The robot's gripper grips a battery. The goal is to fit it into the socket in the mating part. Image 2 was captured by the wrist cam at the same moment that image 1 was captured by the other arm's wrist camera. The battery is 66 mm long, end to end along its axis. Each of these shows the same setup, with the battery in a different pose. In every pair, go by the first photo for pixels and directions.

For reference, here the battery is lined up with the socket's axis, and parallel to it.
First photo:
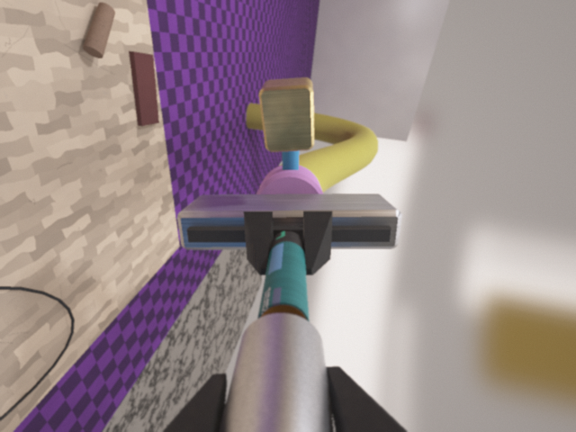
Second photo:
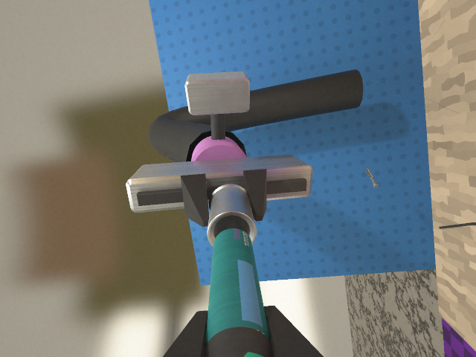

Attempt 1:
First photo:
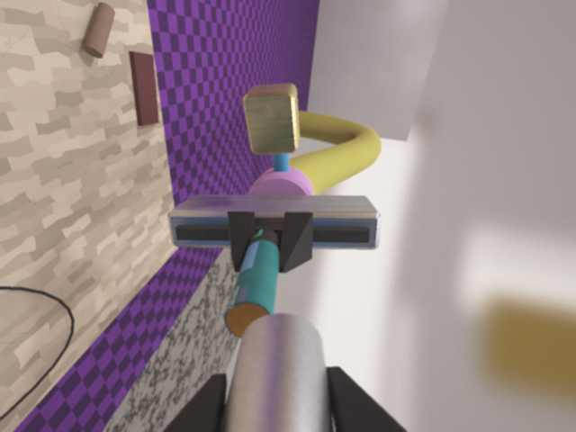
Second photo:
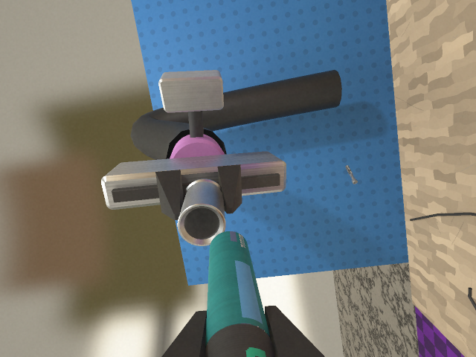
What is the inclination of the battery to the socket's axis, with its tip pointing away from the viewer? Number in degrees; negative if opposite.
2
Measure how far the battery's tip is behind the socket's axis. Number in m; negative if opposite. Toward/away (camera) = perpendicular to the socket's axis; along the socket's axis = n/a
0.0060
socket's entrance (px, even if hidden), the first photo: (281,346)

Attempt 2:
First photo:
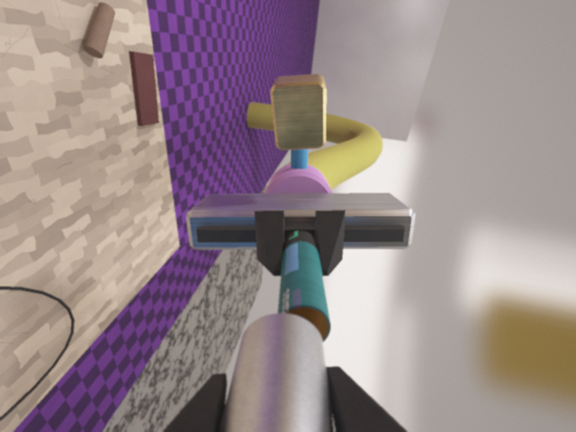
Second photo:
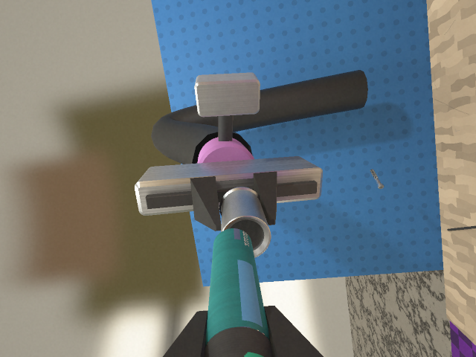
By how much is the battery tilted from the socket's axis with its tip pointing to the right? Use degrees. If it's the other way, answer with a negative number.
0
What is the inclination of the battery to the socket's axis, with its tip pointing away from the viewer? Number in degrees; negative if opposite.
0
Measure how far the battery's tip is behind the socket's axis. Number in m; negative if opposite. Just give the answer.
-0.0015
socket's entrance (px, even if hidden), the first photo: (281,346)
